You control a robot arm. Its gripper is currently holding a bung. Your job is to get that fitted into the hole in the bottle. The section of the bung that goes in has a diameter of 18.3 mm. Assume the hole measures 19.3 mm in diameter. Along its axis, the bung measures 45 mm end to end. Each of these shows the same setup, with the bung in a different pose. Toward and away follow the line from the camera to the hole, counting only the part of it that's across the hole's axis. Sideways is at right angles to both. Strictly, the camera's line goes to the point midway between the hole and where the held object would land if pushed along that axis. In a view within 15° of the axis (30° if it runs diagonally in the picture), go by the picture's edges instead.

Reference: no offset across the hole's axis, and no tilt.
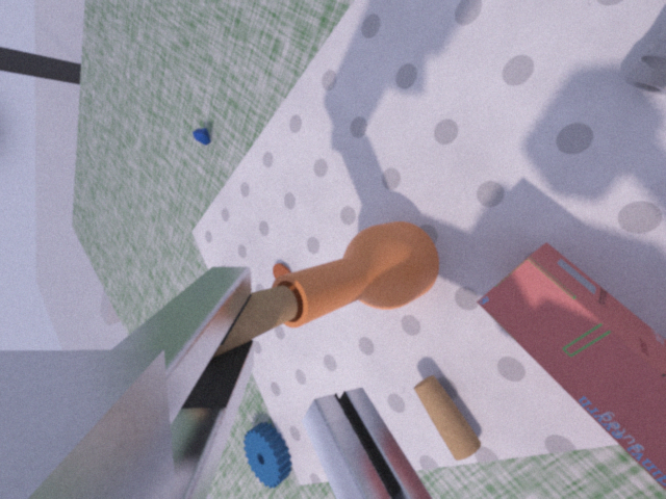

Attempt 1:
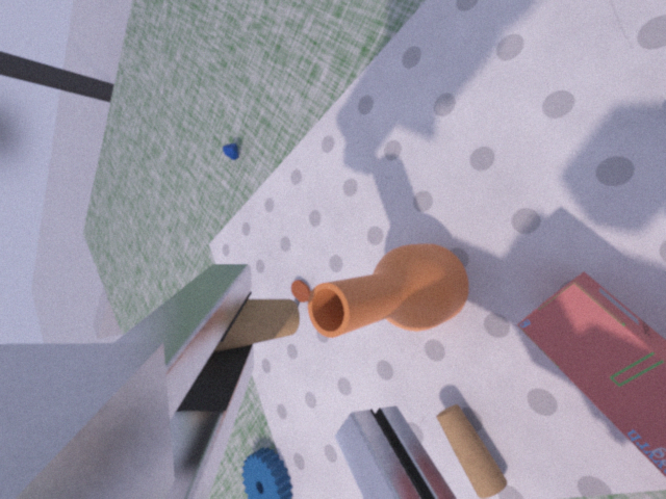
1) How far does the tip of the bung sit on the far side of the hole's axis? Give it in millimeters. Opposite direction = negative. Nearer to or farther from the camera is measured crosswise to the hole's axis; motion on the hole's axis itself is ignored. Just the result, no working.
11.5

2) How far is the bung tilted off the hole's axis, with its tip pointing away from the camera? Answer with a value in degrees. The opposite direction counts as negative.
-6
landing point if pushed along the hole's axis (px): [309, 311]
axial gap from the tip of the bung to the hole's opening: 12.7 mm

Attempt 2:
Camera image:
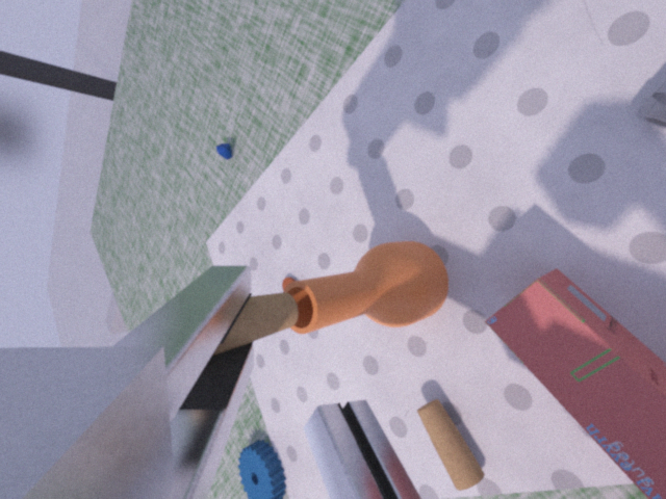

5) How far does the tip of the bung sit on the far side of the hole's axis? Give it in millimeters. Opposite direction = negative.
0.2

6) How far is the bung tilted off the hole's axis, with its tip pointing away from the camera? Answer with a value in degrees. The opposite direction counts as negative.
0
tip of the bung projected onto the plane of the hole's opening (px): [298, 307]
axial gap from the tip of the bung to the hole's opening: 7.3 mm

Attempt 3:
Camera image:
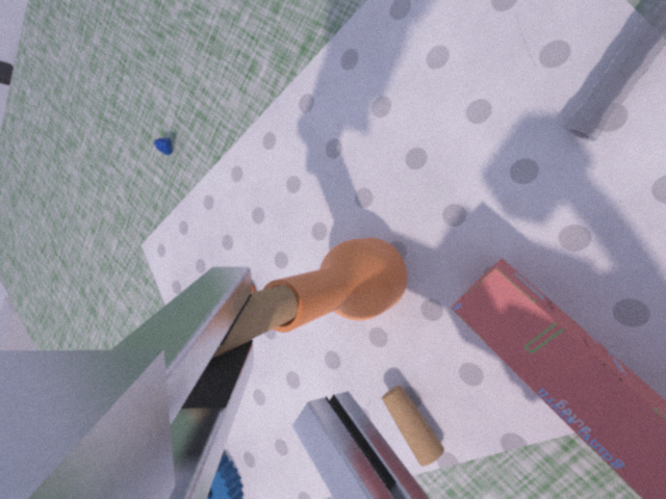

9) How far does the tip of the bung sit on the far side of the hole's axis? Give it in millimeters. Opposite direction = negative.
-4.6

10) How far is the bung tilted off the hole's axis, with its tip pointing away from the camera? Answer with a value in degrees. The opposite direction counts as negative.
-11
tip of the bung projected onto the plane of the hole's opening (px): [287, 302]
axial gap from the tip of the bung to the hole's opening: 1.7 mm

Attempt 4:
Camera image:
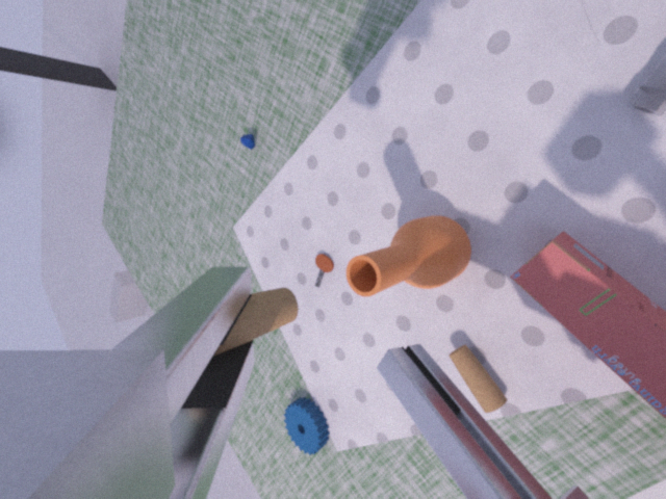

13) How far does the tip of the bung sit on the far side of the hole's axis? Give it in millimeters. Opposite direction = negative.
0.0

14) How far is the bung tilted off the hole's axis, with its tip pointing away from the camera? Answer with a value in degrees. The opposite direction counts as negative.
-2
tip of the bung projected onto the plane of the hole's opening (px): [362, 276]
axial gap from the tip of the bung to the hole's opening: 59.8 mm

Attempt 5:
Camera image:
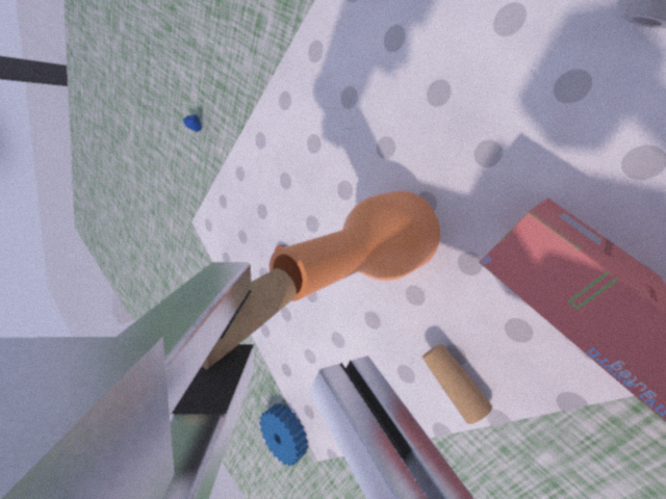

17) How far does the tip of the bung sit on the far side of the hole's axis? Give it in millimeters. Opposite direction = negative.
1.3

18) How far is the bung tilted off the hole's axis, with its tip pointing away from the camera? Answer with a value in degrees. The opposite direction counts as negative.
-5
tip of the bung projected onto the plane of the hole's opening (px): [288, 282]
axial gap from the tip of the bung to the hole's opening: 3.1 mm
